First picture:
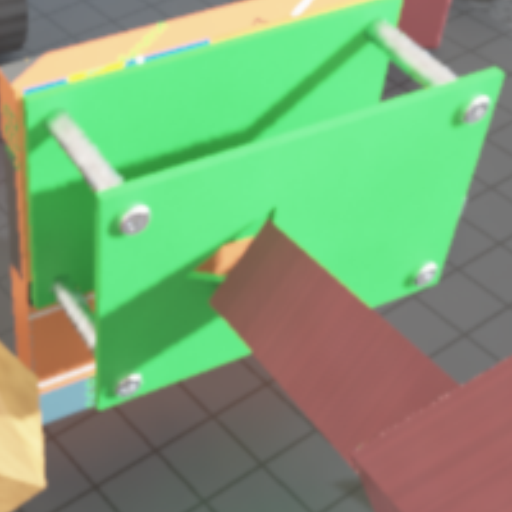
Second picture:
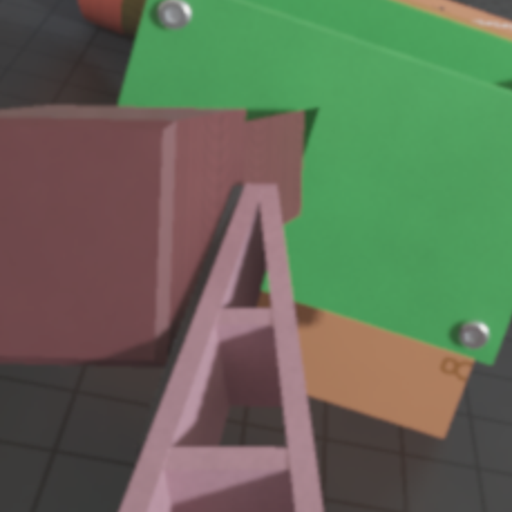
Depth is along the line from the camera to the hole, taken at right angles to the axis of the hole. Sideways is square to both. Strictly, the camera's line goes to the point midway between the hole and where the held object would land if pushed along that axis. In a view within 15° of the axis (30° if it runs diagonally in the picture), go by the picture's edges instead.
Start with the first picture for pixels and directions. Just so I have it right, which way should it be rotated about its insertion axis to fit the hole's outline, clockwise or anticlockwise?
Clockwise
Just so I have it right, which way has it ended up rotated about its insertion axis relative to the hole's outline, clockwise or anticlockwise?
Anticlockwise
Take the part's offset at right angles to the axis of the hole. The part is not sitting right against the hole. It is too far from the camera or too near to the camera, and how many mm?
Too far from the camera, by 1.4 mm.
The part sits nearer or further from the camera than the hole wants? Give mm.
Further, 1.4 mm.
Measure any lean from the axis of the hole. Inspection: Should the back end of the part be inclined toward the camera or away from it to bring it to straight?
The back end should be inclined 18° away from the camera.
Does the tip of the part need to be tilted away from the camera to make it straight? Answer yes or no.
no
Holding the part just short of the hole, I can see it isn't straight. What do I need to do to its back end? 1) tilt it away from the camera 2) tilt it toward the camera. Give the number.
1
